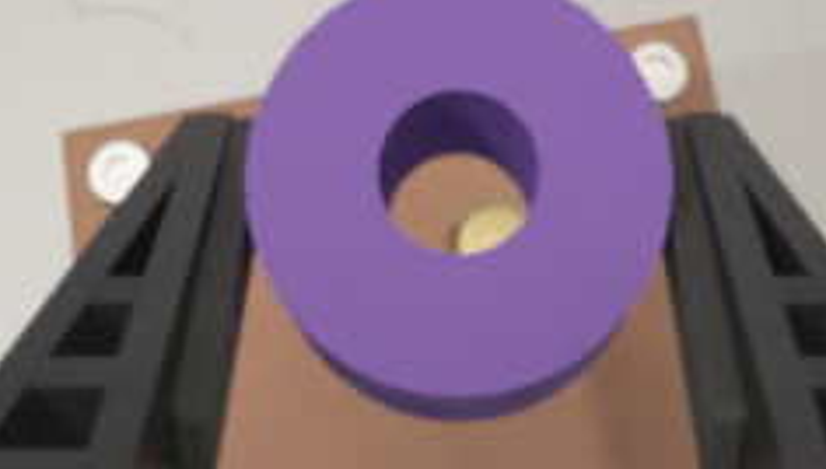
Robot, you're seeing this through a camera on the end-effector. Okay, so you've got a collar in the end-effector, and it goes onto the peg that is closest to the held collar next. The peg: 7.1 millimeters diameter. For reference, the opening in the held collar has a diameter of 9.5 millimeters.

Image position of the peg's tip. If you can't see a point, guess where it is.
(496, 245)

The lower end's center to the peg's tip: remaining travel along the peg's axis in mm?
Hard to tell from nearly end-on: about 0 to 11 mm. A look from the side would help.

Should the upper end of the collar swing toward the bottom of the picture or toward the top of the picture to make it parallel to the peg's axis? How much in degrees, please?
0.0 degrees

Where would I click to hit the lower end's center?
(458, 225)

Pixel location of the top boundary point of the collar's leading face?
(458, 45)

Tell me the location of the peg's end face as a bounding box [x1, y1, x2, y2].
[459, 208, 532, 283]

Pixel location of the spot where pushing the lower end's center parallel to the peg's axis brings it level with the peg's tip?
(458, 243)

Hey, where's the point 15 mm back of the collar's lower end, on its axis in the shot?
(458, 179)

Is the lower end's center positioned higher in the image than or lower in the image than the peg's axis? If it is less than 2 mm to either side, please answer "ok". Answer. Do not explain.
ok
